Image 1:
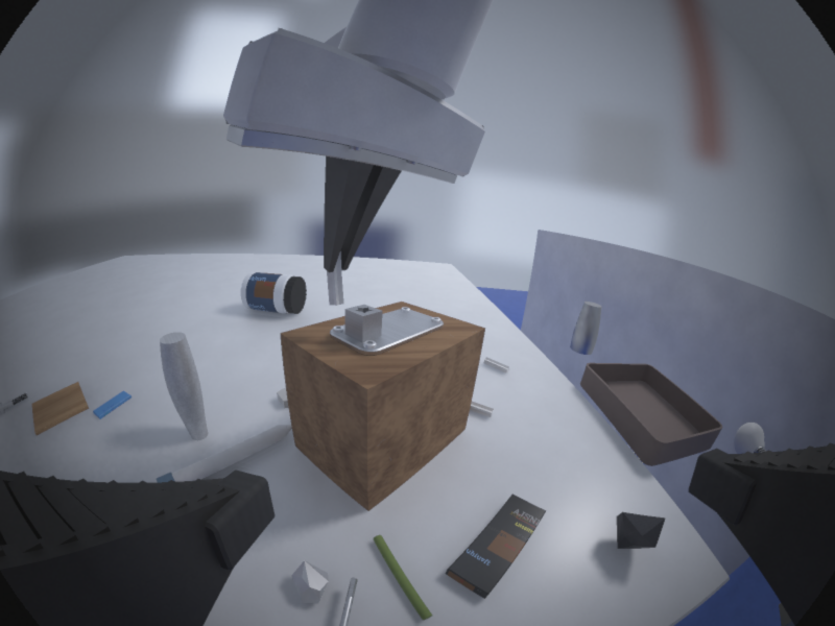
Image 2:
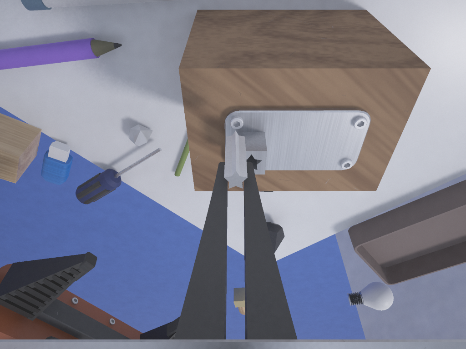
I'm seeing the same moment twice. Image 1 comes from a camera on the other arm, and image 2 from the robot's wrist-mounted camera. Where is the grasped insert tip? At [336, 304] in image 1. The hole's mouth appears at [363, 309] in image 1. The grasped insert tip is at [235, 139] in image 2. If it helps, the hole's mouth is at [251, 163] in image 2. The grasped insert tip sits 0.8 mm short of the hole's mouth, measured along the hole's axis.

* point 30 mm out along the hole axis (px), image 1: [366, 250]
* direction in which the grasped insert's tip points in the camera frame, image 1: [0.03, 0.97, 0.22]
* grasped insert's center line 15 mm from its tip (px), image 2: [235, 158]
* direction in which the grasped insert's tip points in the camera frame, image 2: [0.00, -0.56, 0.83]
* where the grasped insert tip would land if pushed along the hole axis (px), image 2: [235, 138]
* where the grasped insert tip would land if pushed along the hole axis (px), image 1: [336, 305]
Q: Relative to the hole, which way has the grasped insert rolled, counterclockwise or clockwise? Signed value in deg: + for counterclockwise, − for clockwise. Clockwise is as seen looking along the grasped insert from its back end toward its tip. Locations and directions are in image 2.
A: 0
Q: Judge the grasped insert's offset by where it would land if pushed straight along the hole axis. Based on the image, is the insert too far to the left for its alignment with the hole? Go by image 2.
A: Yes
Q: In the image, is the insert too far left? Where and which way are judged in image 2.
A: Yes
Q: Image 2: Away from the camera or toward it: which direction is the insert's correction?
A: Away from the camera.
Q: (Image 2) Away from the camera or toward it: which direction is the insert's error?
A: Toward the camera.
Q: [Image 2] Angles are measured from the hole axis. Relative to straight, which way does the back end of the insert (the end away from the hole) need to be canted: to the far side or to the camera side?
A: Far side
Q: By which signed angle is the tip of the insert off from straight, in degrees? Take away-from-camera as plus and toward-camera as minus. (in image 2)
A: +9°
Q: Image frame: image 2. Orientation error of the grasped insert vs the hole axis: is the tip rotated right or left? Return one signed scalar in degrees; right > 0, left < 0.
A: 0
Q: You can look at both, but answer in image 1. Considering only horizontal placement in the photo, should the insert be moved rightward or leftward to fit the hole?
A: It should be moved rightward.
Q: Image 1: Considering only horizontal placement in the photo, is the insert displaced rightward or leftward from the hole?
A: It's displaced leftward.
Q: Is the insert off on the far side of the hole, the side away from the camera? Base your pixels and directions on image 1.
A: Yes
